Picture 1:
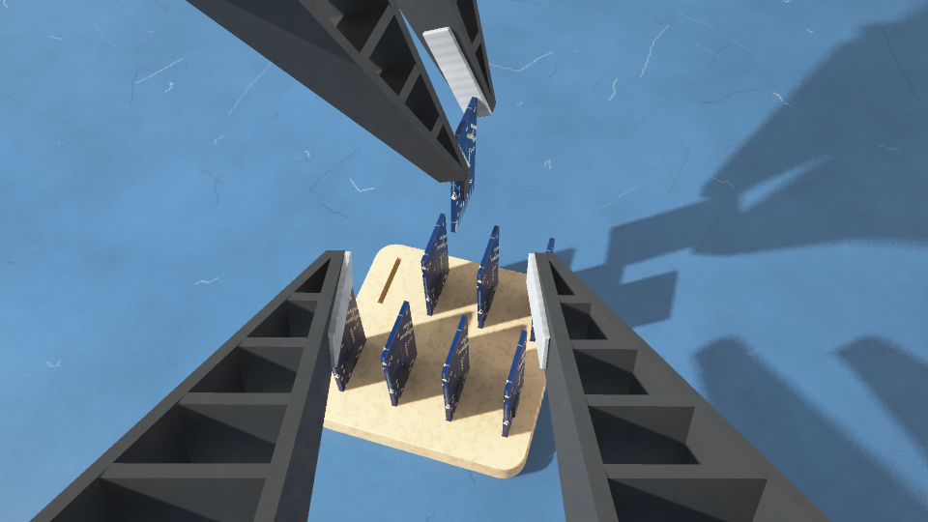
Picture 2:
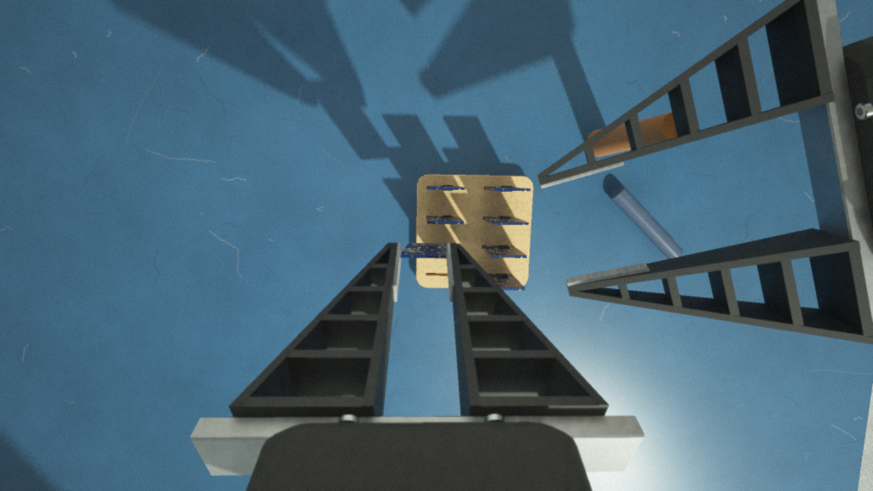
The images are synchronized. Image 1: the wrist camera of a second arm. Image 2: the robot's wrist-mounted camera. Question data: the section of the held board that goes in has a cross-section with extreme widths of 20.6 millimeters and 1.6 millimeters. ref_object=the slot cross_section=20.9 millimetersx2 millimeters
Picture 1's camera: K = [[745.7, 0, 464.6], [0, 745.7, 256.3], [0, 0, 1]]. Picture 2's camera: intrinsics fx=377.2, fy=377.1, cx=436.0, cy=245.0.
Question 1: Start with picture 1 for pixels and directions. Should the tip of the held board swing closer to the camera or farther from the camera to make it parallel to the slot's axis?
farther

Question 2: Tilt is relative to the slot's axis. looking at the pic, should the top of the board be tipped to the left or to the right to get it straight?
left

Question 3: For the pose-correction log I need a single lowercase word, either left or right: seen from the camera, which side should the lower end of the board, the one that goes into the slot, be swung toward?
right
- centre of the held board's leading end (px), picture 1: (462, 210)
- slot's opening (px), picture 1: (390, 279)
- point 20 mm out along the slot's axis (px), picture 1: (383, 247)
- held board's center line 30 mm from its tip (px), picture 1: (464, 140)
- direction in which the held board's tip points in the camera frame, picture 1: [-0.02, 0.63, 0.78]
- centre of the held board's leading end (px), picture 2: (427, 244)
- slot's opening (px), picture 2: (441, 274)
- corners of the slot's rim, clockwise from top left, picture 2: (425, 272), (457, 273), (457, 276), (425, 275)
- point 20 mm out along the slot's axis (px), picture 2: (443, 282)
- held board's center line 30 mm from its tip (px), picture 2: (424, 253)
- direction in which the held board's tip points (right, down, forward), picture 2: [0.03, -0.14, 0.99]
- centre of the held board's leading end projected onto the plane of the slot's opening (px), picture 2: (427, 234)
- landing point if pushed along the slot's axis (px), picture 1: (465, 275)
